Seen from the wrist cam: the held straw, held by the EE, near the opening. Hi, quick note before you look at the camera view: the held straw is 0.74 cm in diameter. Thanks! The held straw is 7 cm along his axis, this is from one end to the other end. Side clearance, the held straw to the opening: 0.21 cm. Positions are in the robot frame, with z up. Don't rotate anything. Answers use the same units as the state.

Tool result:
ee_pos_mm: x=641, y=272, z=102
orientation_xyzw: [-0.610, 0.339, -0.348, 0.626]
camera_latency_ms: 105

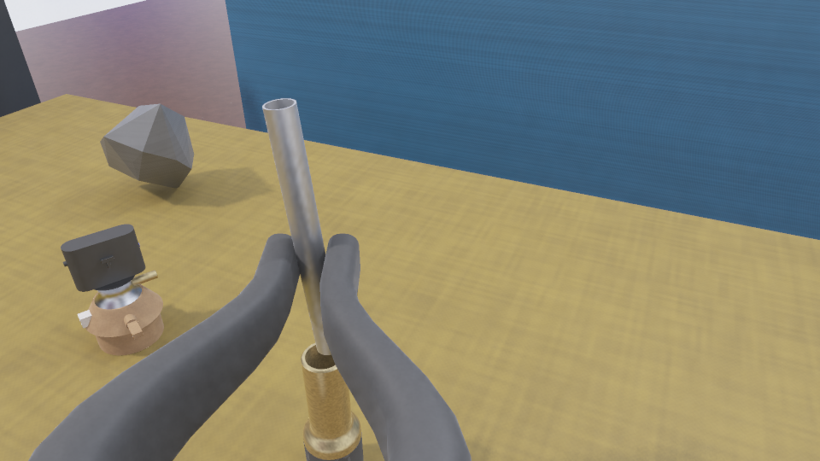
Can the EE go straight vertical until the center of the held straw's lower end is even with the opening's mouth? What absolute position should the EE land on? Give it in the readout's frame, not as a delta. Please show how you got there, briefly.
Now at x=641, y=272, z=102
Move by x=0, y=0, z=-15
x: 641 + 0 = 641
y: 272 + 0 = 272
z: 102 - 15 = 87
So: x=641, y=272, z=87
